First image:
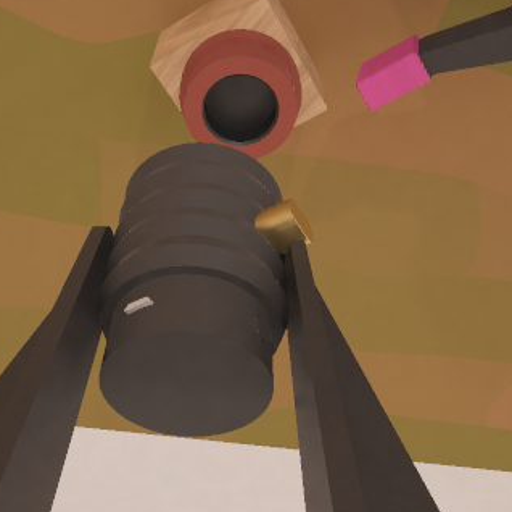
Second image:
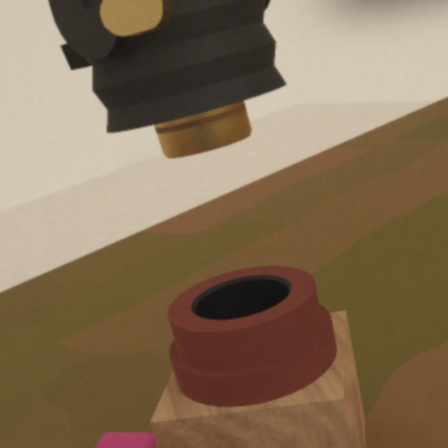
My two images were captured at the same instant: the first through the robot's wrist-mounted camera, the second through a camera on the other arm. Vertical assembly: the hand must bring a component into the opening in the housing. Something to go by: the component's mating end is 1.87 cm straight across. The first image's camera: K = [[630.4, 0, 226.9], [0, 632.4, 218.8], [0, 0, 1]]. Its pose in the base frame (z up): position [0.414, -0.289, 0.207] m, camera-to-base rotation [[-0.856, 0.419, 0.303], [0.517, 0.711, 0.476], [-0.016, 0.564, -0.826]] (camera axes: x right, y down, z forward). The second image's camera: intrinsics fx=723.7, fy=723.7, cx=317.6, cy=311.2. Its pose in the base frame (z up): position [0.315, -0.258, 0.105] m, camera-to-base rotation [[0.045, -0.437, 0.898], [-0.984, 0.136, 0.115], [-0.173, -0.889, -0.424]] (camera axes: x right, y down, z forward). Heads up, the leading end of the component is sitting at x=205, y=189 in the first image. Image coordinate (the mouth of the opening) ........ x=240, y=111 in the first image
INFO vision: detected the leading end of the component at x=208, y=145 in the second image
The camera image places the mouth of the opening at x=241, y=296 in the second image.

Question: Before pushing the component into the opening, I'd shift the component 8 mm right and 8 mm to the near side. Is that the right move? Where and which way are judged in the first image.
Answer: Not yet. Tilt the component's tail end 5.4° to the near side, pivoting on its tip. Then make that move, and slide it straight in.

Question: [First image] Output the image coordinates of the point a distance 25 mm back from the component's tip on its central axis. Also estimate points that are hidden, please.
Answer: x=198, y=260

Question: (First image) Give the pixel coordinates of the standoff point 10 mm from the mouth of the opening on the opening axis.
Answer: x=240, y=127

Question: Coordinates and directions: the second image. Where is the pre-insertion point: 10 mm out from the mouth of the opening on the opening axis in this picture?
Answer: x=230, y=251

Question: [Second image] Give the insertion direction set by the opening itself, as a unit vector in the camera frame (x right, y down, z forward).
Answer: [0.17, 0.89, 0.42]

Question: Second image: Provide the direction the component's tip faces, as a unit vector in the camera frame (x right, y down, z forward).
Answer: [0.24, 0.90, 0.36]

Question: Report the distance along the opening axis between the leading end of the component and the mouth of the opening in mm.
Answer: 29 mm

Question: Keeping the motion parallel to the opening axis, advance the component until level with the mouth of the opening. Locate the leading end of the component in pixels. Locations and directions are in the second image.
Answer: x=240, y=276

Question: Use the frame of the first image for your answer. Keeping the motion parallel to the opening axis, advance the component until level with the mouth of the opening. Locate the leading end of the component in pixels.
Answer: x=210, y=134

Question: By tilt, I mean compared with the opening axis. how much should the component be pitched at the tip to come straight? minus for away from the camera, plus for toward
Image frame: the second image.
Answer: -4.5°

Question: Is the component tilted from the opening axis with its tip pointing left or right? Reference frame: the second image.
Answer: right

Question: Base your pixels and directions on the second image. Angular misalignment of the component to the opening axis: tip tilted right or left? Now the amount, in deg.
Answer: 3.1° right
